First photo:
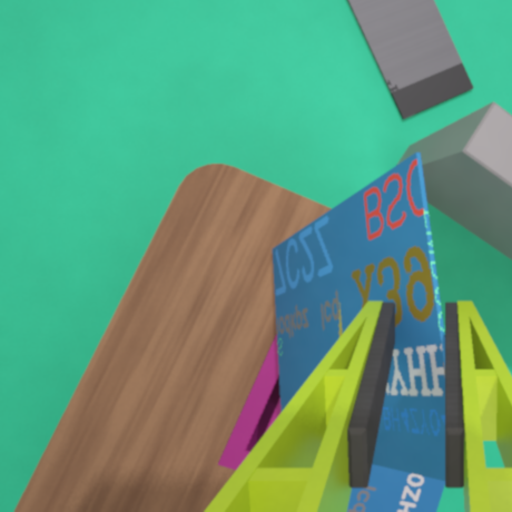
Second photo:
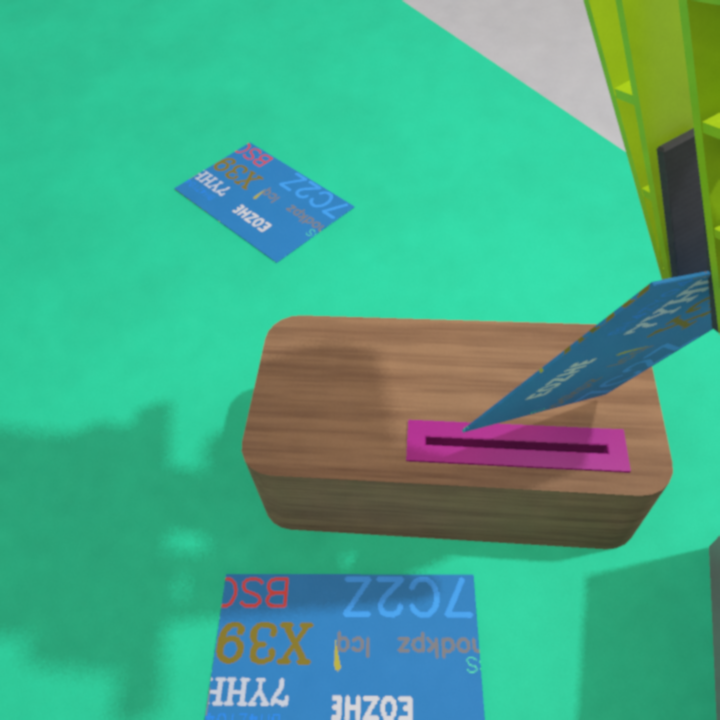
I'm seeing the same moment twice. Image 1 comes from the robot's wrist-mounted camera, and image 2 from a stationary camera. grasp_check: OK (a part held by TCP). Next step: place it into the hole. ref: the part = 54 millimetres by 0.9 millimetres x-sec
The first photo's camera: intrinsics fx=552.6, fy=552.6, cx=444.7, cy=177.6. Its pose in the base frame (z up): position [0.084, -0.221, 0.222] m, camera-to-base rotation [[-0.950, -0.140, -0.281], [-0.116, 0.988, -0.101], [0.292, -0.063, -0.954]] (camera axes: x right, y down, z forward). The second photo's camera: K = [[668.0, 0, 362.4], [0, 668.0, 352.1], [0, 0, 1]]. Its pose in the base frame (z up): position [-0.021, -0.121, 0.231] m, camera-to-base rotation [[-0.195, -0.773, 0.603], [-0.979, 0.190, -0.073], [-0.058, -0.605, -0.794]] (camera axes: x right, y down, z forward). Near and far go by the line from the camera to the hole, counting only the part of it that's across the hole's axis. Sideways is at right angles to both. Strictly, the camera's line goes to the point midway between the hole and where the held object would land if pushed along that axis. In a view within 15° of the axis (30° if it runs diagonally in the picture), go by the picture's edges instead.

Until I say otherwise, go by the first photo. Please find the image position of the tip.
(278, 341)
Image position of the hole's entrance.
(291, 360)
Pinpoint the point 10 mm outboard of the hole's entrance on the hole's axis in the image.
(292, 369)
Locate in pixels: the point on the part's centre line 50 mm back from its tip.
(350, 325)
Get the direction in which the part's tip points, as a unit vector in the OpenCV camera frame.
[-0.55, 0.30, 0.78]
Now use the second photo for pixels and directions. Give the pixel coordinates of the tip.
(537, 411)
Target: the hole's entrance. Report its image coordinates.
(515, 444)
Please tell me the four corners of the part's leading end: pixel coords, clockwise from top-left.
(465, 429), (601, 393), (602, 395), (466, 431)
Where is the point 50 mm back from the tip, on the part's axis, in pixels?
(640, 342)
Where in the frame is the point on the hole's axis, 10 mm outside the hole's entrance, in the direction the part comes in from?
(519, 428)
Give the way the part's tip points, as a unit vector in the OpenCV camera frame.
[-0.27, 0.41, 0.87]
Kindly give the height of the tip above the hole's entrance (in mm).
9.1 mm
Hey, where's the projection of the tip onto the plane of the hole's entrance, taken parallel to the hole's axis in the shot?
(532, 426)
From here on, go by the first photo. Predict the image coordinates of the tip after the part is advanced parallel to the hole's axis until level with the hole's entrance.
(278, 334)
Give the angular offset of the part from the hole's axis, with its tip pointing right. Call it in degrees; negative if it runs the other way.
-17
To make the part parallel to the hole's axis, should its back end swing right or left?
Left
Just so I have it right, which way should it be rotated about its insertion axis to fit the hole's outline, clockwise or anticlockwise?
Clockwise
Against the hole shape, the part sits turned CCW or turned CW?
CCW
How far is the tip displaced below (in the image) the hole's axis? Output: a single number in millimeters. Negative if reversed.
-7.9
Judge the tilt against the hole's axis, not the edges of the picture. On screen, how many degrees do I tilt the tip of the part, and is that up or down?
14°, up
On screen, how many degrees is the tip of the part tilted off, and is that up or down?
14°, down
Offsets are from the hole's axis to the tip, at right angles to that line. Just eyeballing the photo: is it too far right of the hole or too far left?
It's too far left.
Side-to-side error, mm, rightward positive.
-3.9 mm
